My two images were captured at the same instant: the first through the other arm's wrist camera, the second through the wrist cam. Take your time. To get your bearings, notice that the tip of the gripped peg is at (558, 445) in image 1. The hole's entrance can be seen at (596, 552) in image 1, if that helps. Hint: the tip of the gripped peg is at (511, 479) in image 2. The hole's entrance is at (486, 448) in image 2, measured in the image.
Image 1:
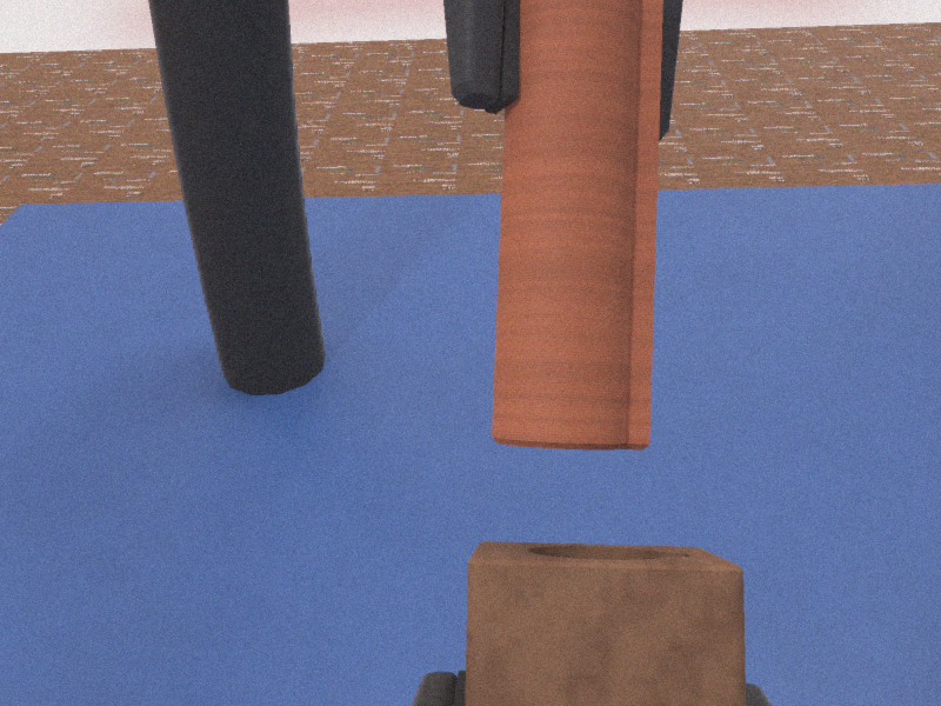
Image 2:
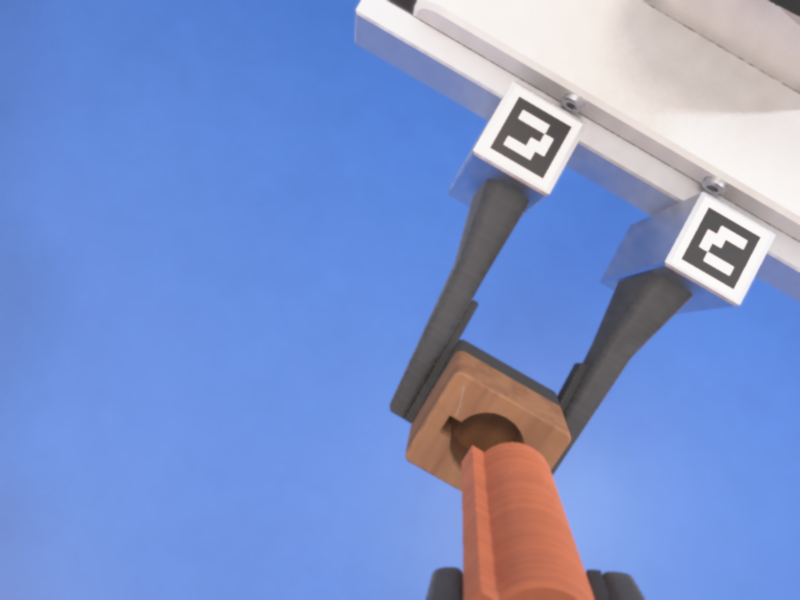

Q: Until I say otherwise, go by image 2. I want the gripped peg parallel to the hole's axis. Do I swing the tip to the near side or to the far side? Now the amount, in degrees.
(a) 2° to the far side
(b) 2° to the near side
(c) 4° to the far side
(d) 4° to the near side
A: d
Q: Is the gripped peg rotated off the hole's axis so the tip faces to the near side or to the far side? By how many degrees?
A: 4° to the far side
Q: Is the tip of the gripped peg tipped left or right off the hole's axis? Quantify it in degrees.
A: 1° left
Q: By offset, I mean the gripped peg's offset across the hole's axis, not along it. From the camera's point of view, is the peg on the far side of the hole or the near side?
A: The far side
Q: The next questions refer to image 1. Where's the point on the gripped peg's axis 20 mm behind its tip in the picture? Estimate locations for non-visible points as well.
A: (564, 253)
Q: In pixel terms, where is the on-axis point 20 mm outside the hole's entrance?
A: (596, 358)
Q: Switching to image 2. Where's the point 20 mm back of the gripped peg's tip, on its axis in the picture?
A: (521, 529)
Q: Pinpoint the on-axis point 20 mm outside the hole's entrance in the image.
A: (489, 497)
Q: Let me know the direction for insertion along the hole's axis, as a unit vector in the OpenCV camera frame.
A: [0.09, -0.21, 0.97]
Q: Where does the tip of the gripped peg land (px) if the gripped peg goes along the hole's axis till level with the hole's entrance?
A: (508, 453)
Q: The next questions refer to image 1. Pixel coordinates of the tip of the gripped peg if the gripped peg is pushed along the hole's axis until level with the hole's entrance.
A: (557, 552)
